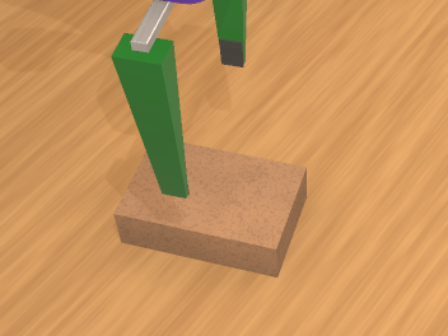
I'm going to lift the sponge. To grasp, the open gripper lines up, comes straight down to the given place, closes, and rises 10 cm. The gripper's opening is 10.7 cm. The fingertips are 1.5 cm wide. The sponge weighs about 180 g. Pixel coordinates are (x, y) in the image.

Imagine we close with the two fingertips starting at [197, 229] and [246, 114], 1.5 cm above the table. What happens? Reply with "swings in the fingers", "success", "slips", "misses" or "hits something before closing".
hits something before closing
